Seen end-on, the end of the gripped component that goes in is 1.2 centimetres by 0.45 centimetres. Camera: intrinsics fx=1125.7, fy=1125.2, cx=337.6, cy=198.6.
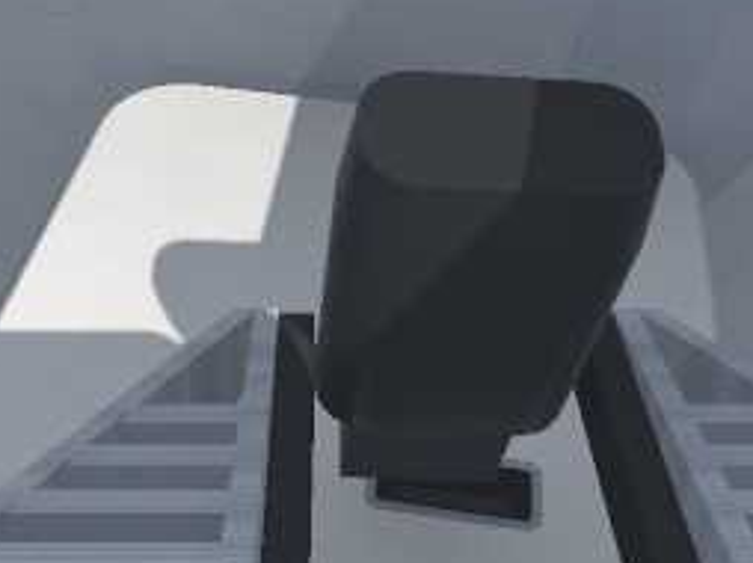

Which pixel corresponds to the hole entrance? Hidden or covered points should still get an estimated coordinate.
(454, 484)
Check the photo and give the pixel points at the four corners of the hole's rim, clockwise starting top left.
(381, 449), (532, 471), (531, 522), (374, 499)
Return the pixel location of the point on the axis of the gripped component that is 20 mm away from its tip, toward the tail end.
(455, 318)
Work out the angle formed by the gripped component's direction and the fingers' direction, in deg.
69.3
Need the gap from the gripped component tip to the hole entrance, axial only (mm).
3
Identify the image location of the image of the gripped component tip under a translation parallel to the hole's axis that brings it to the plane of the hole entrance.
(412, 478)
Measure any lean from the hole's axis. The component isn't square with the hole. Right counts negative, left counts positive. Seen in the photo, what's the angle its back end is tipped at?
-4.6°
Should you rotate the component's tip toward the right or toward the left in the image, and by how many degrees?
Toward the right, 4.6°
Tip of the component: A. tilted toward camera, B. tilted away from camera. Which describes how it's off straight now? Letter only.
B
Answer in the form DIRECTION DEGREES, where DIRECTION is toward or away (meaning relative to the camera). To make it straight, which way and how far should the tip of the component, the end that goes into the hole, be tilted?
toward 9.9
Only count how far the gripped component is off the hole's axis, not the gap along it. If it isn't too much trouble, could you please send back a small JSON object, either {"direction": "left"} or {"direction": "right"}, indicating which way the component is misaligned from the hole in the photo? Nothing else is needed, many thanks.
{"direction": "left"}
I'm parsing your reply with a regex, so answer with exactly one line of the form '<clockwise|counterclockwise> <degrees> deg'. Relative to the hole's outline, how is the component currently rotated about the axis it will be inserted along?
counterclockwise 9.0 deg
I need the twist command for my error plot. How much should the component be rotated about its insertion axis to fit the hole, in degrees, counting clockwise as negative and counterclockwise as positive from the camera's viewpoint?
-9.0°
